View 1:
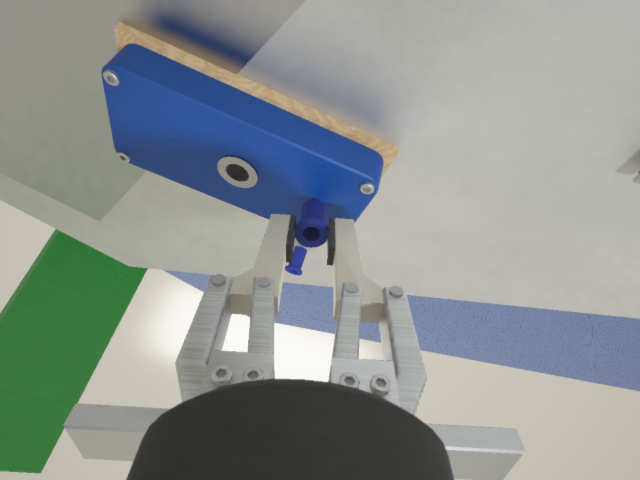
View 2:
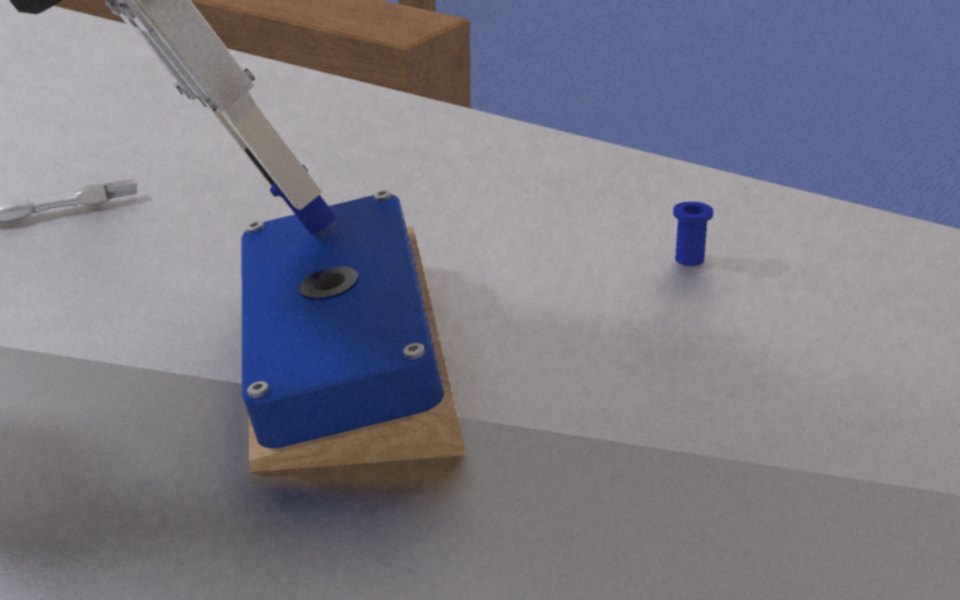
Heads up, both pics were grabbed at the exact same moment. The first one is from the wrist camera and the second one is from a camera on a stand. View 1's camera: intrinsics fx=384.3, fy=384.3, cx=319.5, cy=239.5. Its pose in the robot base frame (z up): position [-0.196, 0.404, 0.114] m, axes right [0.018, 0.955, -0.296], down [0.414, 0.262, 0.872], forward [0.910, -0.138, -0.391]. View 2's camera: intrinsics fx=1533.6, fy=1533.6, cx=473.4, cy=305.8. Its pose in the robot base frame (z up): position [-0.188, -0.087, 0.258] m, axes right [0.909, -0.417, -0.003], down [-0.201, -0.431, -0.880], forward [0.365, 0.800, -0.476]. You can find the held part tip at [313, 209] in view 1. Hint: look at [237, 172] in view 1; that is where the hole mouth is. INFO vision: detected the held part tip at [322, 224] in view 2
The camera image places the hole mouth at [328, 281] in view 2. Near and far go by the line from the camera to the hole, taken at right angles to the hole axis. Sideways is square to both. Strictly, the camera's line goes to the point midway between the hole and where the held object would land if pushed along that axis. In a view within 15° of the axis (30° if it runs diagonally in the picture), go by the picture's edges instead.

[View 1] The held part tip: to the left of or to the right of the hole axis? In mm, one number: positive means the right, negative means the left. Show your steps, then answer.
Tip at [313, 209], hole at [237, 172]
Gap along the axis ≈ 2.2 mm
Pushed straight in, it lands at [314, 205]
Its miss has a component of 83.7 px to the right
Scale that way ≈ 2.15 px/mm
Offset = 83.7 / 2.15 = 38.9 mm
=> 38.9
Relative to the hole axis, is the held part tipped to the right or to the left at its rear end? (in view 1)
right
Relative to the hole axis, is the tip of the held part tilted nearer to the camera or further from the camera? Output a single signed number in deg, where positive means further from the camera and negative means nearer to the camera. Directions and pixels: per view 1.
22
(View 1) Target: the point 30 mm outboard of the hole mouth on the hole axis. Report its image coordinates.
[211, 222]
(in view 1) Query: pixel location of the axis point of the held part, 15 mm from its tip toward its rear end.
[311, 226]
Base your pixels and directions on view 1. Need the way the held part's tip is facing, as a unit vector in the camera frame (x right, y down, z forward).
[0.02, -0.59, 0.81]
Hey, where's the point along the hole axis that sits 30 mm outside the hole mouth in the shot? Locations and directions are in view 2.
[305, 200]
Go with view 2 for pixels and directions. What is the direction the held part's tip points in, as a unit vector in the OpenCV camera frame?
[0.55, 0.74, 0.38]
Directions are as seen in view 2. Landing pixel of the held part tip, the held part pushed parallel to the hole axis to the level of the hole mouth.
[324, 229]
